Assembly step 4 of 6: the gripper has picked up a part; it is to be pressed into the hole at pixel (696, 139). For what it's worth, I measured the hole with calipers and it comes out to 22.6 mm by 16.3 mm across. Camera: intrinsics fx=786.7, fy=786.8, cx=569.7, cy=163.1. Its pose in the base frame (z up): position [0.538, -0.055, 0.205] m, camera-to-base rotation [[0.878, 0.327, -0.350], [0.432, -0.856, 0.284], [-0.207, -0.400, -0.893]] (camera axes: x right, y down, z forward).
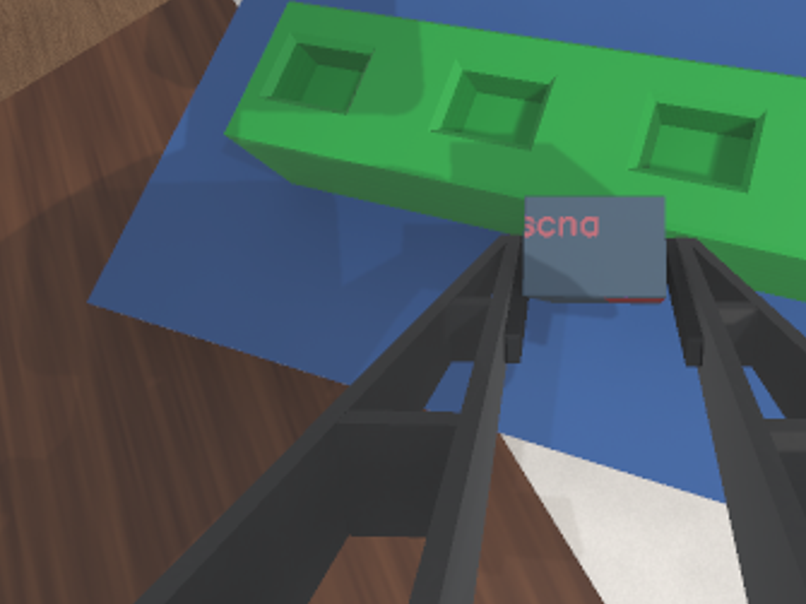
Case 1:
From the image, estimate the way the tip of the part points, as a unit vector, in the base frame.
[-0.20, 0.15, -0.97]
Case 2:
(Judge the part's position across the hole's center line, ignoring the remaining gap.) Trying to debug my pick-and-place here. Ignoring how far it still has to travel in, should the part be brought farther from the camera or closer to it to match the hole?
Farther
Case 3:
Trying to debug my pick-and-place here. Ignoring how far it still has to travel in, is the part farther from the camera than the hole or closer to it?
Closer
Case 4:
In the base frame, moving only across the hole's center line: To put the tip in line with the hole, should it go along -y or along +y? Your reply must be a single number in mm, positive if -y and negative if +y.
-34
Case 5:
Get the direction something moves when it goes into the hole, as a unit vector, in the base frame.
[0.00, 0.00, -1.00]
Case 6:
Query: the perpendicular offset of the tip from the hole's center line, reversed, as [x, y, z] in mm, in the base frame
[5.1, 33.9, 0.0]
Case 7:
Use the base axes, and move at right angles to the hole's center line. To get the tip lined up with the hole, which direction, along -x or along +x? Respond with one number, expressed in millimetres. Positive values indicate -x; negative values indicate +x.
-5
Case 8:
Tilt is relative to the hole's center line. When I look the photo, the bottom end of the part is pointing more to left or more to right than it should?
left
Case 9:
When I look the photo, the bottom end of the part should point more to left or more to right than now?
right
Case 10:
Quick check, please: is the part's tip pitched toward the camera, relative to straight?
No
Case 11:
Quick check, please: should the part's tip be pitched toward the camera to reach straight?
Yes
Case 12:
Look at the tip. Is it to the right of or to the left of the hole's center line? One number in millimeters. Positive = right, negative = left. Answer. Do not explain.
-26
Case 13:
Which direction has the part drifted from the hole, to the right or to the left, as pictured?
It has drifted to the left.
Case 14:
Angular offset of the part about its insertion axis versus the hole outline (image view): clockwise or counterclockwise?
counterclockwise
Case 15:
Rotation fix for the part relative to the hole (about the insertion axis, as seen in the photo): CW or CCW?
CW
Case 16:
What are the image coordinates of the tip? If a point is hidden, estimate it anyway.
[606, 265]
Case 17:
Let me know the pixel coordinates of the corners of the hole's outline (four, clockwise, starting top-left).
[655, 98], [756, 115], [740, 183], [636, 163]
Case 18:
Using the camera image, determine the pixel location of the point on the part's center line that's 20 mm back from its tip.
[601, 256]
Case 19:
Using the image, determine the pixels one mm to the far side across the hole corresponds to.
4.2
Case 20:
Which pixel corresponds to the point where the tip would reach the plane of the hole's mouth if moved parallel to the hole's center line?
[609, 270]
